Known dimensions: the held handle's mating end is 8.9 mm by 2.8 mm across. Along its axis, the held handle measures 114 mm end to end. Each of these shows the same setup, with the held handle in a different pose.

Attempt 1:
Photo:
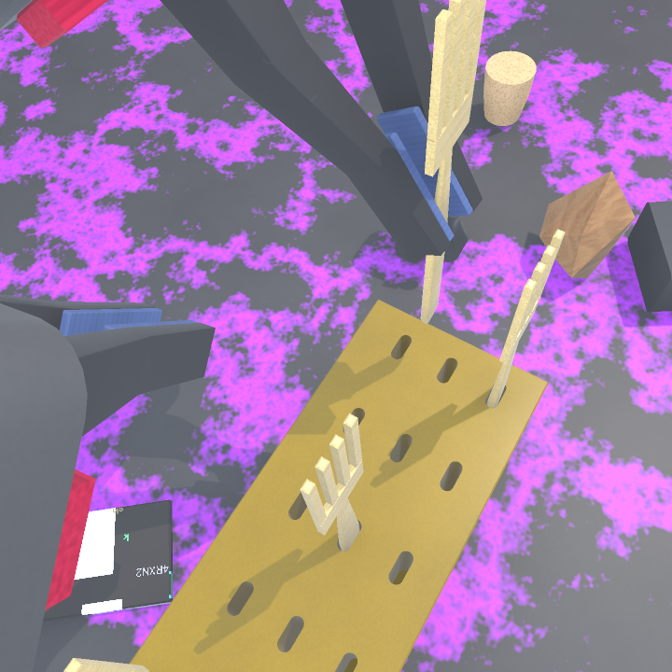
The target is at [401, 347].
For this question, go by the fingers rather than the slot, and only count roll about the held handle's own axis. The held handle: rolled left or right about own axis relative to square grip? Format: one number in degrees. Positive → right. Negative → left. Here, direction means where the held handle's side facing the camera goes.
4
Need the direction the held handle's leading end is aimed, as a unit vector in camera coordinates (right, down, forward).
[0.07, 0.49, 0.87]

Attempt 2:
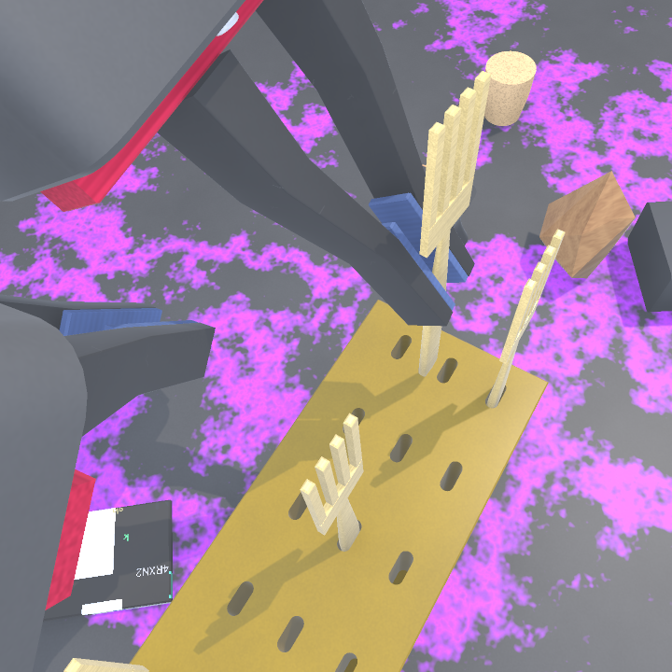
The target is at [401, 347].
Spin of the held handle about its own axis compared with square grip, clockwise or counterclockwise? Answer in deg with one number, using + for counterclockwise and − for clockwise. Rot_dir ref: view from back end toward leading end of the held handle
-11
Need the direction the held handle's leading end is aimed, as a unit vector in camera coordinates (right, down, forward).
[0.07, 0.49, 0.87]

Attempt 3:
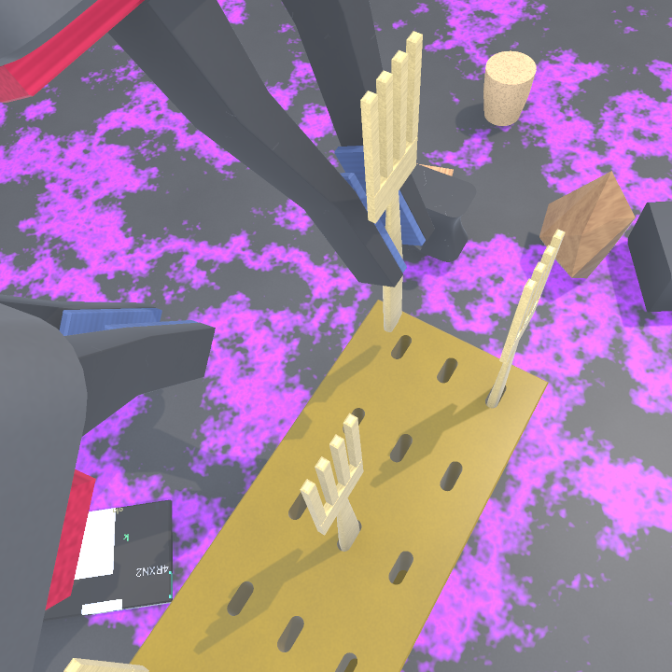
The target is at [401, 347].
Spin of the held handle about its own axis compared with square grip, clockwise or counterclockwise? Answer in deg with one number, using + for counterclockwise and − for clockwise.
0
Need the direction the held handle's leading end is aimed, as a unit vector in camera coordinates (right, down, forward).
[0.08, 0.41, 0.91]

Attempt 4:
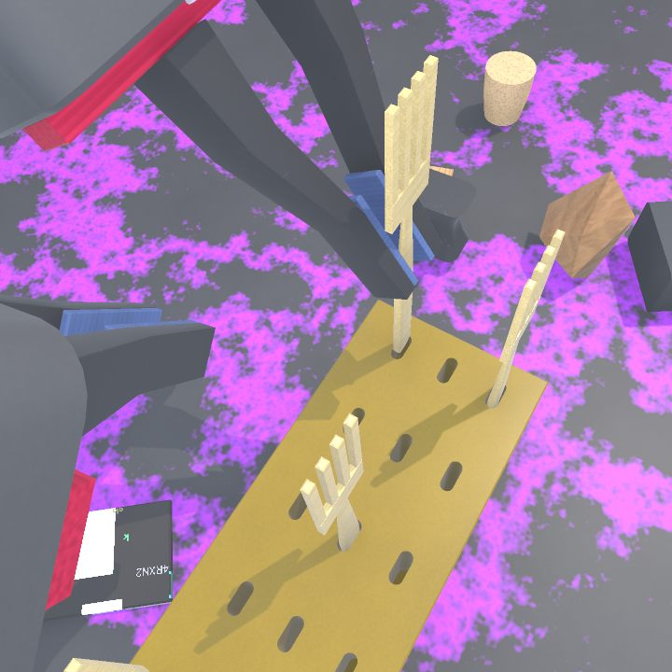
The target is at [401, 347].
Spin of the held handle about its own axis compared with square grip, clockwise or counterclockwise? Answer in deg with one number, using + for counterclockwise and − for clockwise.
0
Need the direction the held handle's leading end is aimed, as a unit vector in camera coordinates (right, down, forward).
[0.07, 0.49, 0.87]

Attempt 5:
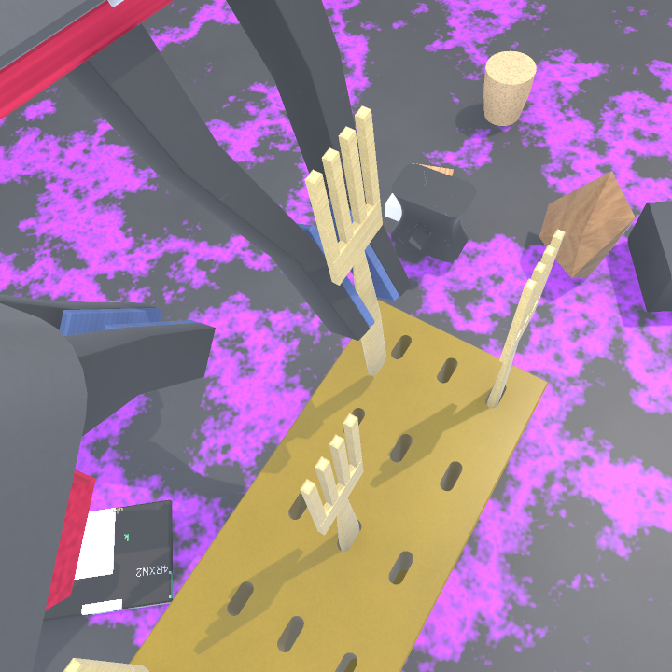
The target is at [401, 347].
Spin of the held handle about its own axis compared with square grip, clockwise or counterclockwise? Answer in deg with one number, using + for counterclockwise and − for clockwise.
8
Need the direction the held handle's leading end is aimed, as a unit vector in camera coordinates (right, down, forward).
[0.12, 0.41, 0.91]

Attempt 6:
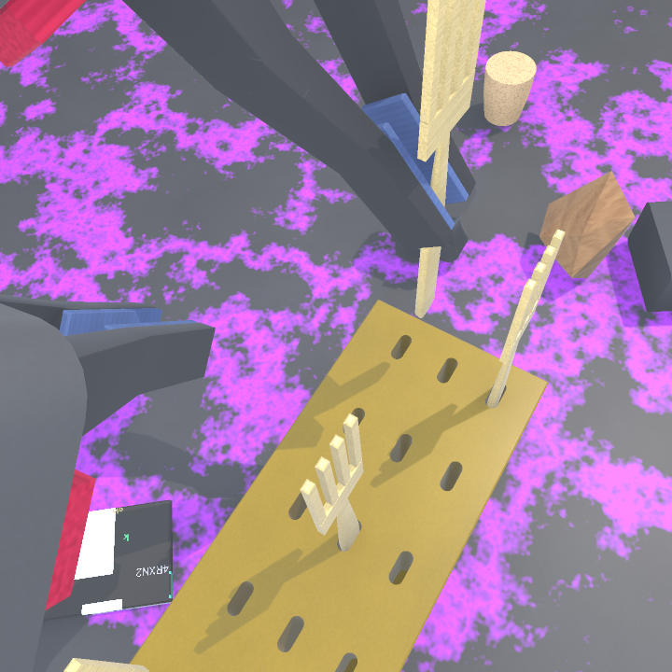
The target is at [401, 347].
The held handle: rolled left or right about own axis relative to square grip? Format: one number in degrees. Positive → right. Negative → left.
-9
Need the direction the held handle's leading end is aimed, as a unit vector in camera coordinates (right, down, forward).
[0.06, 0.48, 0.87]

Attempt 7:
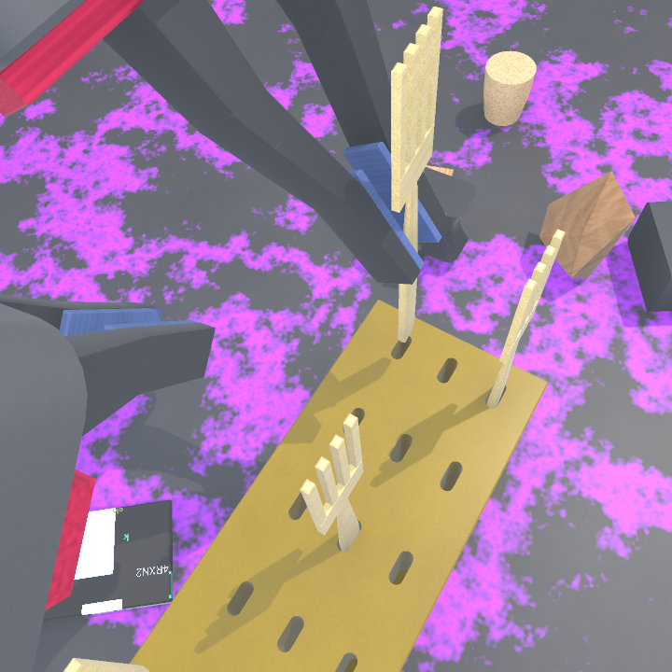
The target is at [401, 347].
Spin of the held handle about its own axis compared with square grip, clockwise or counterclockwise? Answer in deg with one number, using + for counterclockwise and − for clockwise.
5
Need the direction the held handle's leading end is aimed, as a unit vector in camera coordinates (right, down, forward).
[0.08, 0.48, 0.88]

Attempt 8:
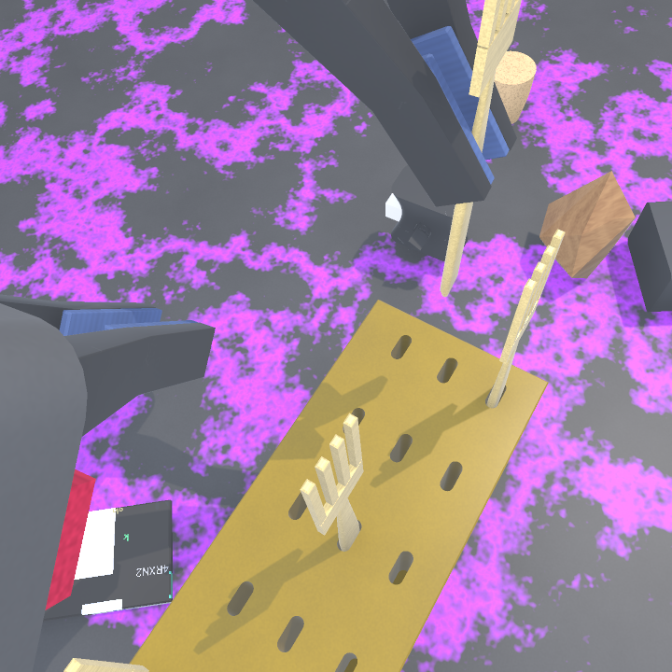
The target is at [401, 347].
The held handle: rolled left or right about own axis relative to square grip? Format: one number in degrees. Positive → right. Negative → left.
0
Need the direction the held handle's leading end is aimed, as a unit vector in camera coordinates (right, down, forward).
[0.04, 0.52, 0.85]
